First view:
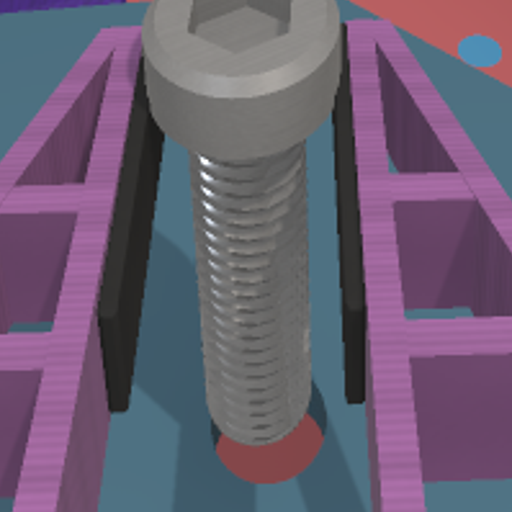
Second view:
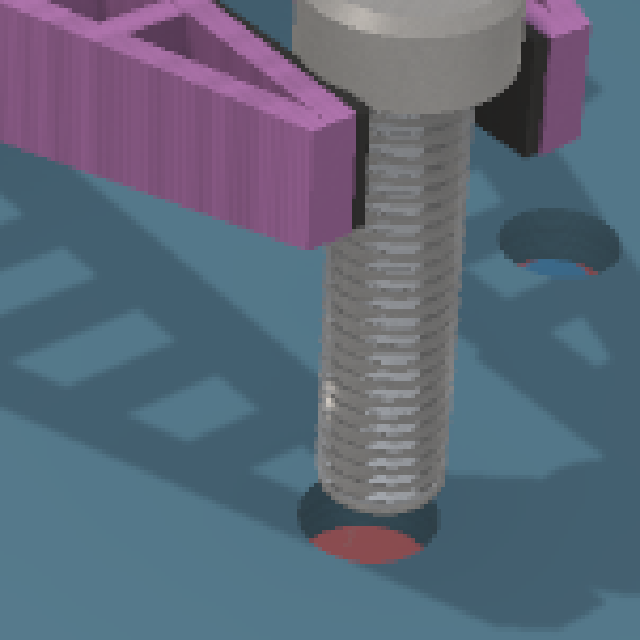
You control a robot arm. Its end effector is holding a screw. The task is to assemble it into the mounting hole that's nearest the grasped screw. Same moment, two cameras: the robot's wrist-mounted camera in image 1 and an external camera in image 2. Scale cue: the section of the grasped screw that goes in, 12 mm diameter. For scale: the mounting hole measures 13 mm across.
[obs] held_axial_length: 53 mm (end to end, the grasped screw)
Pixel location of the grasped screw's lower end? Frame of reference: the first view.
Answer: (259, 392)

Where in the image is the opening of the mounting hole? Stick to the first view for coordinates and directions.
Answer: (268, 419)

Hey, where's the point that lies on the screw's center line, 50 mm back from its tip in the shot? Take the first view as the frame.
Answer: (241, 32)

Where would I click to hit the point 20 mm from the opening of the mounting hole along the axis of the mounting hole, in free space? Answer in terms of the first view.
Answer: (263, 293)

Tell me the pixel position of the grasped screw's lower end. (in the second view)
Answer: (380, 475)

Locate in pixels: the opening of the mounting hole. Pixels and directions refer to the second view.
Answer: (368, 515)

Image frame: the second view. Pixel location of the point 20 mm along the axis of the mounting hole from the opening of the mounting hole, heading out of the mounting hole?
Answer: (378, 339)

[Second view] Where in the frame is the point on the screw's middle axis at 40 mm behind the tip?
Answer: (403, 99)

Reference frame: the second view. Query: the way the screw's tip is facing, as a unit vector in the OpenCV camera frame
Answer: [-0.03, 0.84, 0.54]

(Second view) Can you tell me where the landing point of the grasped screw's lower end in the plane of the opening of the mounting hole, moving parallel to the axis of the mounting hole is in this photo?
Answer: (377, 512)

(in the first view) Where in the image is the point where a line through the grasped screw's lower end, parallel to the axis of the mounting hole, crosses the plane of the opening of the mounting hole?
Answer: (260, 418)

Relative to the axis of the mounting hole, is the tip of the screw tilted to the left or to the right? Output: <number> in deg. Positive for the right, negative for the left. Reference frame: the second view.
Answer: 0
